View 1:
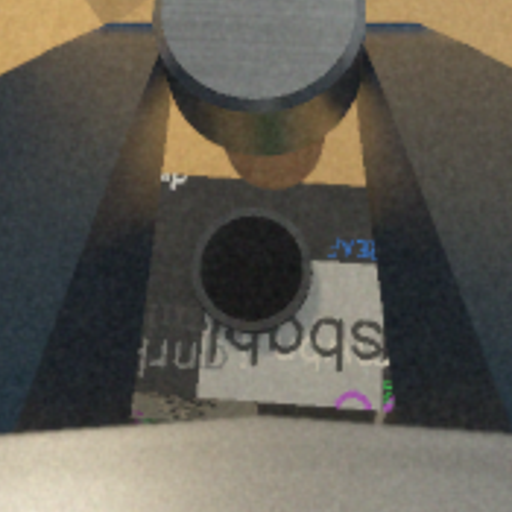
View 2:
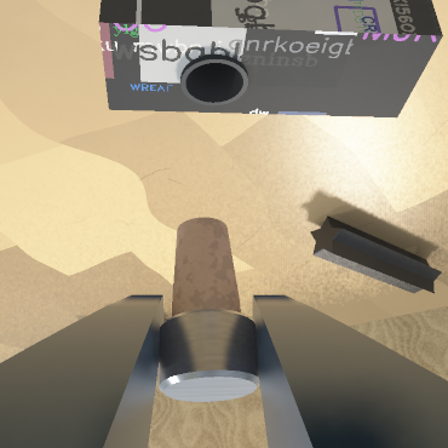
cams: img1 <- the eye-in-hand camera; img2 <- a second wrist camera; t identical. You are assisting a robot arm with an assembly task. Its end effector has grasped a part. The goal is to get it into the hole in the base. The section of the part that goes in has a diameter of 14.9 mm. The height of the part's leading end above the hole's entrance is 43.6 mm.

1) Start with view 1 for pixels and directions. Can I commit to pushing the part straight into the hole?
Not yet. Shift the part 4.4 mm left and 2.2 mm closer to the camera. Then push it straight in.
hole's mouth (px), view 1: (251, 267)
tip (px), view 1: (274, 141)
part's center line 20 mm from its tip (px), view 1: (266, 77)
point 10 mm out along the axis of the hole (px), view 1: (249, 246)
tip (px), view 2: (202, 230)
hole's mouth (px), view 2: (214, 83)
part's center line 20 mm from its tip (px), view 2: (206, 309)
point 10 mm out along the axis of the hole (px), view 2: (215, 112)
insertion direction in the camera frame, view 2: [-0.02, -0.86, 0.50]
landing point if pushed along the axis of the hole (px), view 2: (199, 90)
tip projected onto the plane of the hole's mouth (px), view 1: (279, 250)
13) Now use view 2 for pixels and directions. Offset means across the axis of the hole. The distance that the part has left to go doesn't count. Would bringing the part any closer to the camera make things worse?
No
